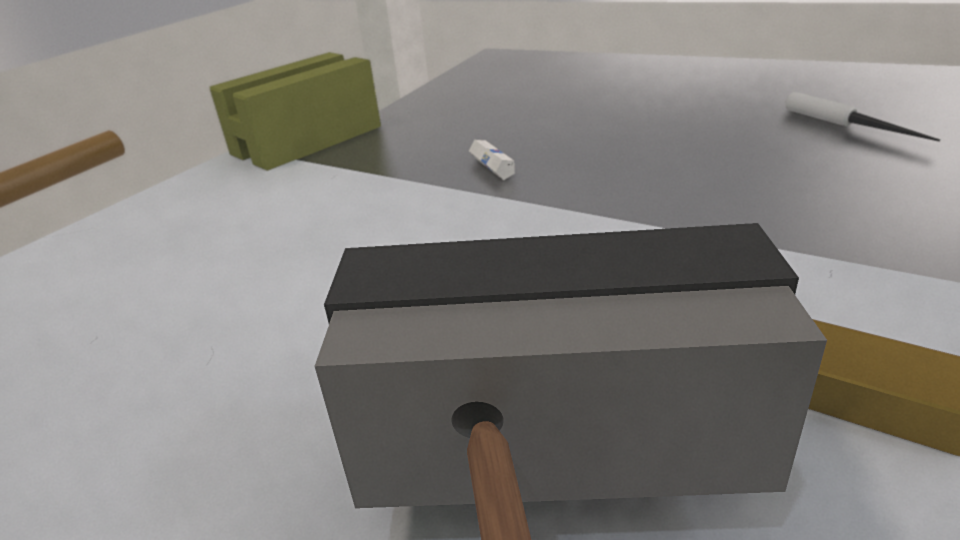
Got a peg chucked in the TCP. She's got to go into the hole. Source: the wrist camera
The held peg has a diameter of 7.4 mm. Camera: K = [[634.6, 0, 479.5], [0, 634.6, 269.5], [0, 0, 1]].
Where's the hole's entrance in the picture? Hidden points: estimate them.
(477, 420)
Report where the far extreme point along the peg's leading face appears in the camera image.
(483, 439)
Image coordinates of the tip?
(484, 430)
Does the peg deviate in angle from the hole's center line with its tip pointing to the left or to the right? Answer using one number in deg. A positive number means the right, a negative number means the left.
-9
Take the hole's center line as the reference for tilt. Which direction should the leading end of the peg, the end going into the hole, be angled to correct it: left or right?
right
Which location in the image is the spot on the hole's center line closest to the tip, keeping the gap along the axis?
(477, 430)
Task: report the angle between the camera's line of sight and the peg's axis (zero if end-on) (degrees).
47
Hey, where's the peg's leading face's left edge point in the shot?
(471, 431)
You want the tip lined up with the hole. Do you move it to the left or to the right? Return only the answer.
Left
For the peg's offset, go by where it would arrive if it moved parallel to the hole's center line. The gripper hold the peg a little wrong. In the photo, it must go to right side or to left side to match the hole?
Left side
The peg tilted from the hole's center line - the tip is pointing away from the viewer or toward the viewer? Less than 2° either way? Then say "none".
none
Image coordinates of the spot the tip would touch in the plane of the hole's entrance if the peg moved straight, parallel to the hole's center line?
(484, 420)
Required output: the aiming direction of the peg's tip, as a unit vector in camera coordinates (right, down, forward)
[-0.14, -0.52, 0.84]
